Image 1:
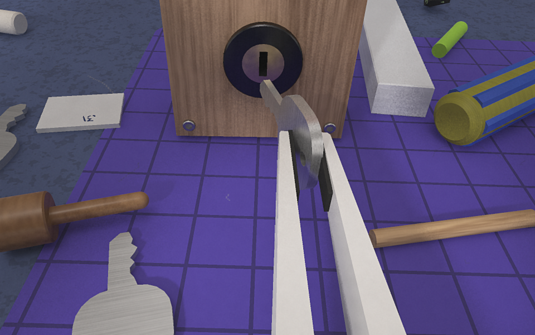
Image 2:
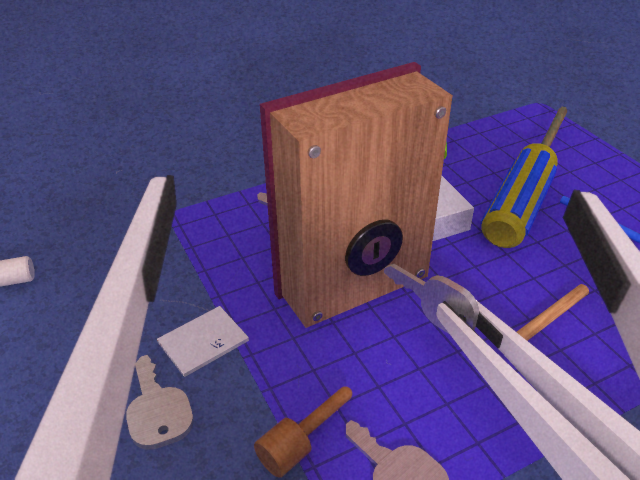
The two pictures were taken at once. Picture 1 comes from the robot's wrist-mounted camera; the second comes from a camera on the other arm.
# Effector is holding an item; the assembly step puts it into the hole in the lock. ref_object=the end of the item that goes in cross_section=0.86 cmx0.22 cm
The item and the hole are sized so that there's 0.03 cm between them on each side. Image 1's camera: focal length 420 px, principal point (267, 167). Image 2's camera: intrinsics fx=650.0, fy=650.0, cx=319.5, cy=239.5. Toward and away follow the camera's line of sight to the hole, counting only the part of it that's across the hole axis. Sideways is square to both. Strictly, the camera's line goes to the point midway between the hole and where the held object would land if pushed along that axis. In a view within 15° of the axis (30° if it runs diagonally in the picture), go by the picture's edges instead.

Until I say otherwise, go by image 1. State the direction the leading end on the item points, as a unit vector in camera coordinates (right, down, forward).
[-0.32, -0.63, 0.71]

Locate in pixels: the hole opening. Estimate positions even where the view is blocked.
(263, 64)

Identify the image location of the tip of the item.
(263, 87)

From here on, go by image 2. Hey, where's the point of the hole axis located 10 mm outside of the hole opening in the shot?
(389, 264)

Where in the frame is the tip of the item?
(385, 269)

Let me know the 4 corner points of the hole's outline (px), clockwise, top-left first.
(374, 243), (379, 241), (378, 257), (373, 259)

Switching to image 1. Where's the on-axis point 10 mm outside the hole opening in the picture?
(263, 78)

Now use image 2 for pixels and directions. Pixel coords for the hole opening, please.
(376, 250)

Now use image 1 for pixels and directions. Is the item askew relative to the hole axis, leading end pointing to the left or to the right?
Left

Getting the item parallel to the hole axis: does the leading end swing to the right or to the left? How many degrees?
Right, 17.2°

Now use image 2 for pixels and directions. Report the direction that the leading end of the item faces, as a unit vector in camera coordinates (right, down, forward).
[-0.72, -0.44, 0.53]

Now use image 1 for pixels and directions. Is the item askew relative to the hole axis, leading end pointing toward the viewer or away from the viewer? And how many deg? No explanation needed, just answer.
Toward, 1.1°

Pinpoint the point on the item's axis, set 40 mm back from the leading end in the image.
(309, 159)

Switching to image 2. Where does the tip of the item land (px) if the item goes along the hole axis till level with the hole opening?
(375, 258)

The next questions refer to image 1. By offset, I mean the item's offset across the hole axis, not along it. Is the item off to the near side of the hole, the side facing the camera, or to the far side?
far

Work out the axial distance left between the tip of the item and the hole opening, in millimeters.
7.8 mm

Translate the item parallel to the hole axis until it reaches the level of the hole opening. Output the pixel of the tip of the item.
(262, 75)

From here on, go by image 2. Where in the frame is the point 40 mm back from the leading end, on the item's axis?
(466, 317)

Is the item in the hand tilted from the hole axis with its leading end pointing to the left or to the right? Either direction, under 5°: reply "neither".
Left

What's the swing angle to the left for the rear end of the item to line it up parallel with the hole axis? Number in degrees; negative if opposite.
14.4
